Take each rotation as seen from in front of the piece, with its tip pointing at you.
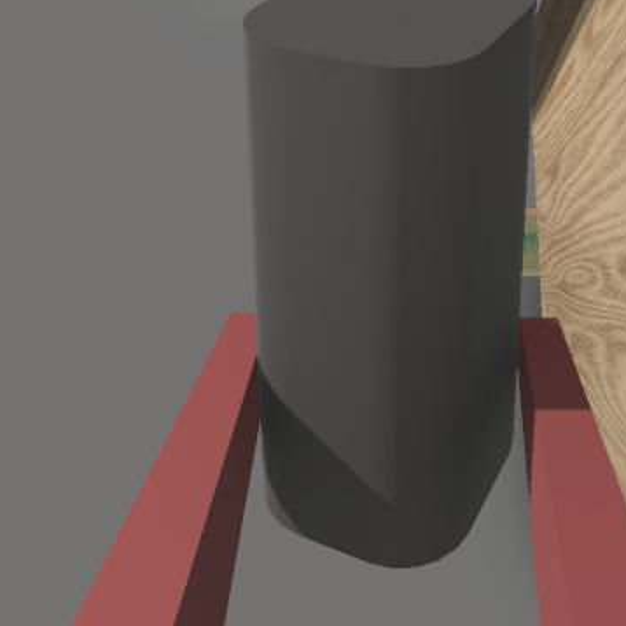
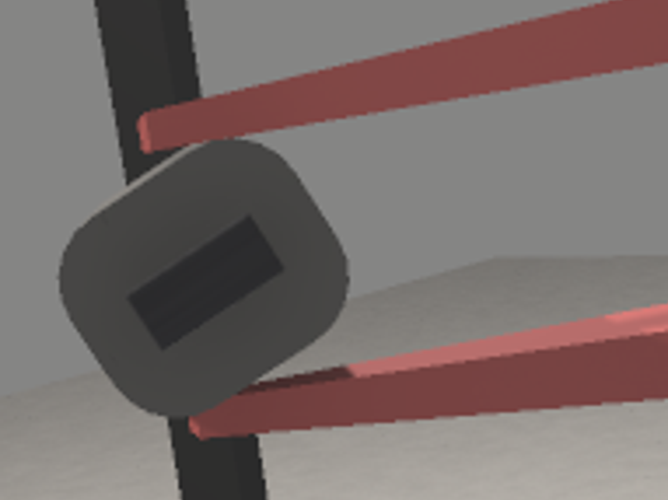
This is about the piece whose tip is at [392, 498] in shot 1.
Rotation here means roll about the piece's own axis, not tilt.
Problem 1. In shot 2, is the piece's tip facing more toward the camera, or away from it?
toward
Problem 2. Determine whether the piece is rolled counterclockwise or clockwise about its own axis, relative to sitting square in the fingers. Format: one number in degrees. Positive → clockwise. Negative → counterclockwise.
-23.8
